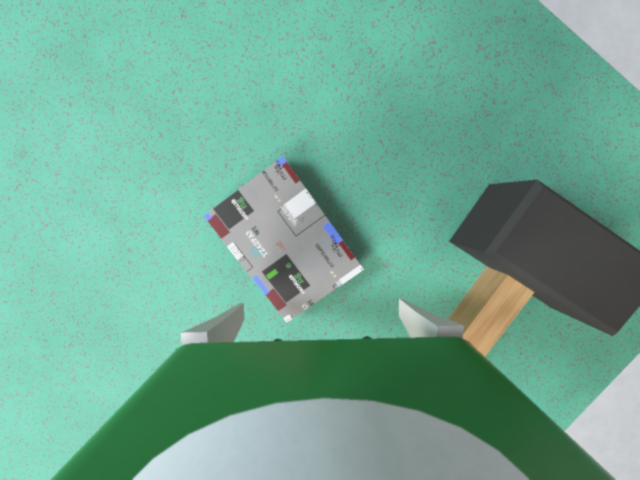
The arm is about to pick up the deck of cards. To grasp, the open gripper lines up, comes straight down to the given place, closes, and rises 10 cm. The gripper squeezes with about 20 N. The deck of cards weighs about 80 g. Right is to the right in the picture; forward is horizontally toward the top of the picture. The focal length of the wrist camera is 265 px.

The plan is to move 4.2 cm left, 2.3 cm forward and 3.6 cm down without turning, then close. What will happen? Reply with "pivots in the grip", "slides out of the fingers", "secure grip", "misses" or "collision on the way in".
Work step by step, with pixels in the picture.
Open fingertips: [198, 260] and [326, 256]
Their height above the table: 0.2 cm
Way in: a finger hits the deck of cards at [327, 255].
Answer: collision on the way in

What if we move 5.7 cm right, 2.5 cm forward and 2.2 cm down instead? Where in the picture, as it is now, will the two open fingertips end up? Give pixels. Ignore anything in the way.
[337, 261] and [476, 258]

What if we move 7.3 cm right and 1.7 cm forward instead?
[368, 283] and [525, 279]

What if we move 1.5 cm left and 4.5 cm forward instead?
[215, 235] and [376, 231]
